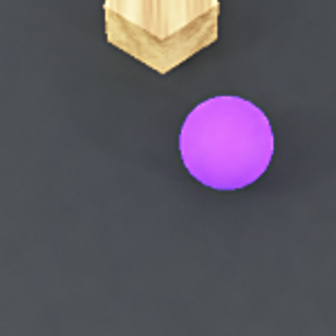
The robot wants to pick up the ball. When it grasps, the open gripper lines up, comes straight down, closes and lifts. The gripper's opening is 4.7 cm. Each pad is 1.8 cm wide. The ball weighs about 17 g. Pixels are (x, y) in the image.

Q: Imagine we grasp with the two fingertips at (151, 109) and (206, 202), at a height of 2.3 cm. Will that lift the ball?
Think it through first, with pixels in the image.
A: Way in: clear.
The fingers overlap it by 1.0 cm from their tips.
They meet a corner or a slope.
That's too steep for friction to hold.
Answer: No
